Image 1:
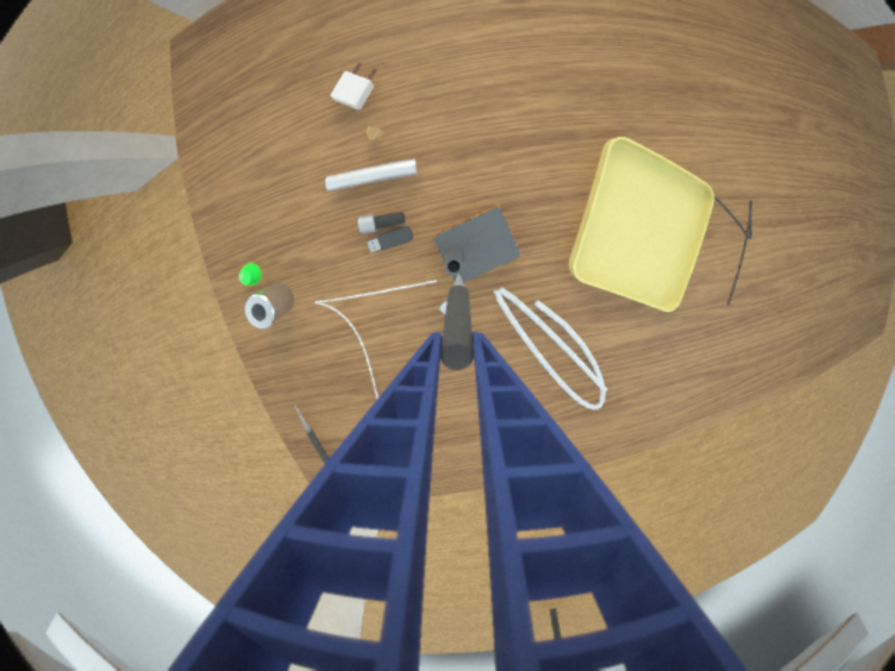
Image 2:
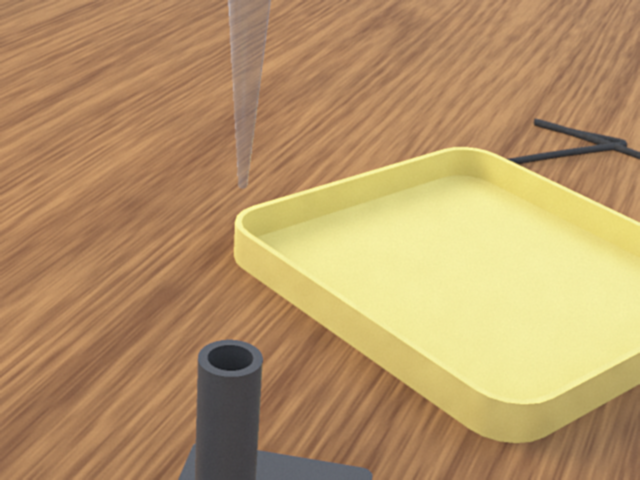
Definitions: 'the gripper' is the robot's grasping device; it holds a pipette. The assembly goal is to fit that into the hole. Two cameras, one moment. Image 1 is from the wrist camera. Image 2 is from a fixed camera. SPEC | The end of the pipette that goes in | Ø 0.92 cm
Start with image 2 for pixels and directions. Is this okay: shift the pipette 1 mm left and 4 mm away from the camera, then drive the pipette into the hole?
Not yet. That move goes the wrong way. Shift the pipette 1 mm left and 4 mm toward the camera. Then slide it straight in.
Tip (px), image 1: (458, 275)
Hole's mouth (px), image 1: (453, 266)
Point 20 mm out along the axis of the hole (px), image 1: (453, 271)
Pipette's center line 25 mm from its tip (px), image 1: (458, 284)
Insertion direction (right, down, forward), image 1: [0.00, -0.38, 0.92]
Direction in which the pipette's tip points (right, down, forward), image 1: [0.01, -0.38, 0.92]
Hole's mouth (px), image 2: (230, 357)
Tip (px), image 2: (242, 186)
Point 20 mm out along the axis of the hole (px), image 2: (233, 281)
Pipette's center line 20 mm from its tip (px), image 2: (245, 97)
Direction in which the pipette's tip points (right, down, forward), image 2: [-0.07, 0.87, 0.48]
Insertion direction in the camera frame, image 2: [-0.07, 0.88, 0.47]
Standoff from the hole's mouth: 41 mm
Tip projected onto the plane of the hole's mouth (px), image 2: (235, 347)
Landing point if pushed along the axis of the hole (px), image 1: (458, 264)

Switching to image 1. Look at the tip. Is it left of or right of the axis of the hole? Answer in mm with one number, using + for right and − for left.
4
